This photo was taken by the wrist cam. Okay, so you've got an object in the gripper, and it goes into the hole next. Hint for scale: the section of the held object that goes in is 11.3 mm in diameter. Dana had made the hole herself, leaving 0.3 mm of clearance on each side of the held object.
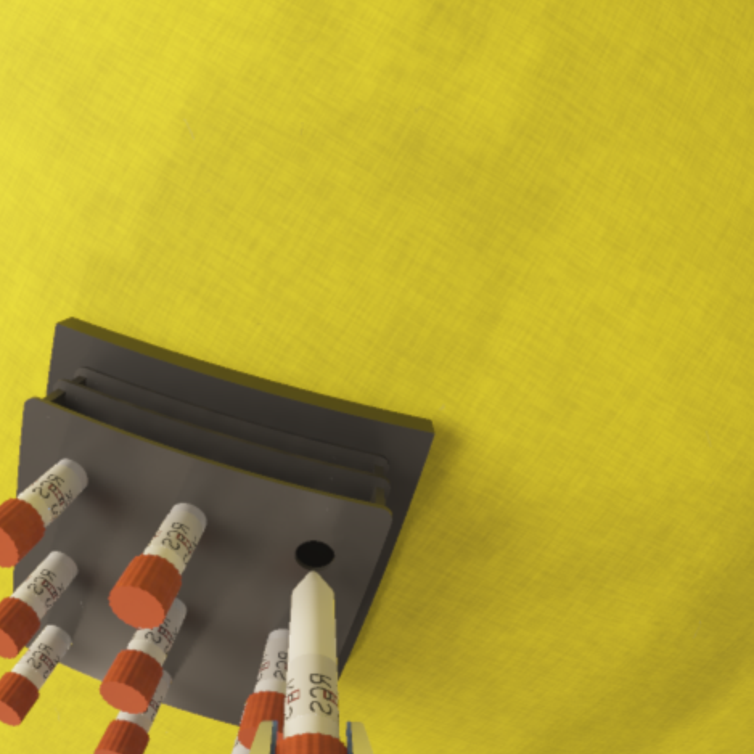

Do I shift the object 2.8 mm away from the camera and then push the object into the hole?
Not yet. That move goes the wrong way. Tilt the object's back end 5° left, pivoting on its tip. Shift the object 2.8 mm towards the camera. Then push it straight in.
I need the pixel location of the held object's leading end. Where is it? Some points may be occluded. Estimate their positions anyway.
[313, 575]
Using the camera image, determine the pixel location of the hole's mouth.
[314, 556]
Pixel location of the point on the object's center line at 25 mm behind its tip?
[312, 631]
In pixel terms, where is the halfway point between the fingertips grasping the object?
[311, 726]
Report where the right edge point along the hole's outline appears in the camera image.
[334, 558]
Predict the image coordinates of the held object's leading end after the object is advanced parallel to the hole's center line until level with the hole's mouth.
[315, 563]
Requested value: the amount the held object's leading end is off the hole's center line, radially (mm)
2.9
